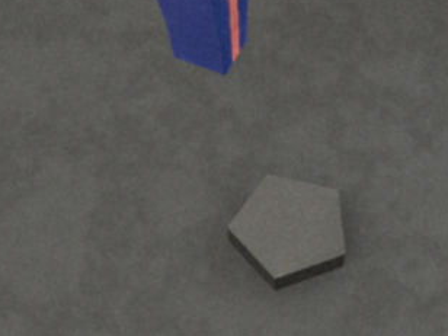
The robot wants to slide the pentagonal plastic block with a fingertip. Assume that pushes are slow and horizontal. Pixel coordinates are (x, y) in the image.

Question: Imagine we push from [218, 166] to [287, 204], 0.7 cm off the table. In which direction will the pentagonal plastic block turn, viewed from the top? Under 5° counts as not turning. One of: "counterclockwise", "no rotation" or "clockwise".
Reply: clockwise

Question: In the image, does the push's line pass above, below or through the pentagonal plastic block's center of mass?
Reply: Above it

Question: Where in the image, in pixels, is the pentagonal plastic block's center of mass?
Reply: [290, 230]

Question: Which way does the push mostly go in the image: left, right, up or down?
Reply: right
